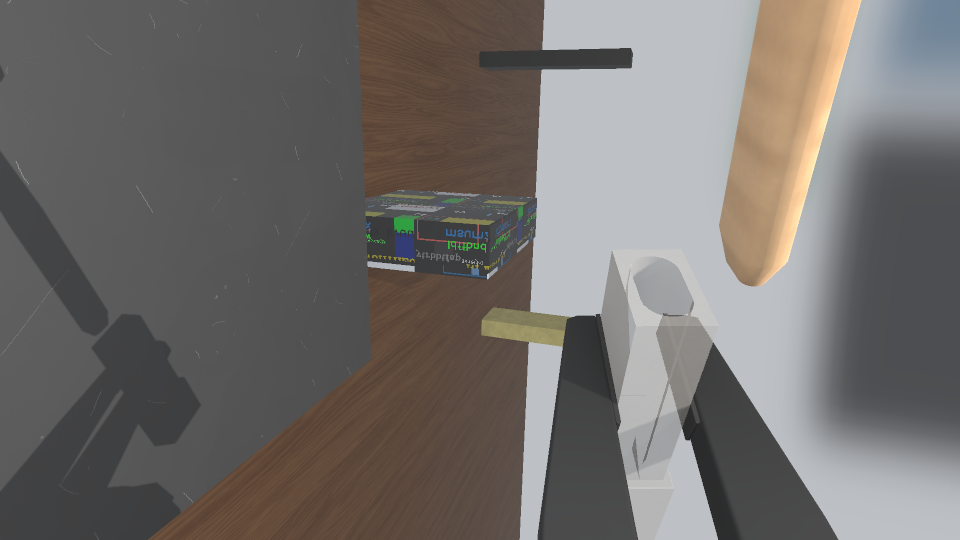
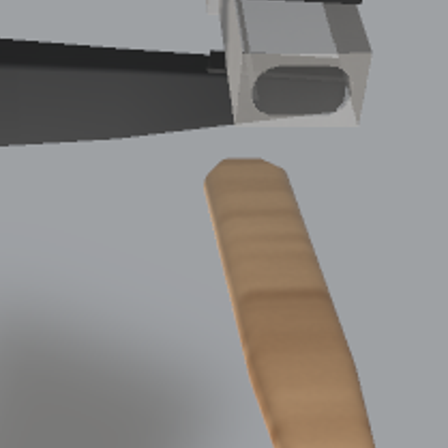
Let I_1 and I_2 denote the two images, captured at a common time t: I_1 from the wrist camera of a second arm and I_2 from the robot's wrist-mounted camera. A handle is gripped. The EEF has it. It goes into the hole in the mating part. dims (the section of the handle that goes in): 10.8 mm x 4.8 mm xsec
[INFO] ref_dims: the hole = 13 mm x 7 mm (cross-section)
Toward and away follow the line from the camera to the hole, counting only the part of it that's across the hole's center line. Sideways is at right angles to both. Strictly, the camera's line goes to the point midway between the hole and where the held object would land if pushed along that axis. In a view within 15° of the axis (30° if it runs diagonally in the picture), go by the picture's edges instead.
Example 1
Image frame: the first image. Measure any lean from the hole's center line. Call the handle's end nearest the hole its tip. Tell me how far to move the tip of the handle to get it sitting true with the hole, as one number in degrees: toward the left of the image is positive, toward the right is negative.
6°
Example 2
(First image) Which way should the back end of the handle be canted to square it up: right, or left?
It should be canted right.
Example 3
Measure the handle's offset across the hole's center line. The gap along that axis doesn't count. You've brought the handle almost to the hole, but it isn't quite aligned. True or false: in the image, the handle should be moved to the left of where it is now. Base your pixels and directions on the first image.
True
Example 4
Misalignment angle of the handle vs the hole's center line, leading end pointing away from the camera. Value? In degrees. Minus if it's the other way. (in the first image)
-1
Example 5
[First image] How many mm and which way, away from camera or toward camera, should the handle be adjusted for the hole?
4.4 mm away from the camera.
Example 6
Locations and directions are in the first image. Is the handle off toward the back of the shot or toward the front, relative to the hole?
Toward the front
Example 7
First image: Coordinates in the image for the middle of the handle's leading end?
[744, 269]
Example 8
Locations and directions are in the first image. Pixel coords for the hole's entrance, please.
[660, 284]
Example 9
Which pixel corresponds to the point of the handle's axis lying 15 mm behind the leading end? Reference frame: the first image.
[772, 147]
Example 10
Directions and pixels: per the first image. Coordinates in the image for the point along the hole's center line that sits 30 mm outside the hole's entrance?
[716, 61]
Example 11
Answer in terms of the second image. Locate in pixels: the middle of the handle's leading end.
[241, 168]
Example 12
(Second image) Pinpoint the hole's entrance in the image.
[301, 91]
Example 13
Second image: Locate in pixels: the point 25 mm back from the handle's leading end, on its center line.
[272, 273]
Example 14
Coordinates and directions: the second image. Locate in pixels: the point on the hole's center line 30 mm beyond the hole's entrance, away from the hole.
[331, 225]
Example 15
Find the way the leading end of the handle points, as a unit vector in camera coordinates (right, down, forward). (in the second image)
[-0.02, -0.67, 0.74]
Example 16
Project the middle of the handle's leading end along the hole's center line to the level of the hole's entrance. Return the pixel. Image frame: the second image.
[236, 132]
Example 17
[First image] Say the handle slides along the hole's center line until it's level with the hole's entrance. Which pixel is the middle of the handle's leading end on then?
[724, 324]
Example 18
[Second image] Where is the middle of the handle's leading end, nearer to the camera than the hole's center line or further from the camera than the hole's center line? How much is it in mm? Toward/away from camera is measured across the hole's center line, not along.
3.7 mm further
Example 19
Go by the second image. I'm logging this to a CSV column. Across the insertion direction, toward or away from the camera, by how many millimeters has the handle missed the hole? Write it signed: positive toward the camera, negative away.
-3.7
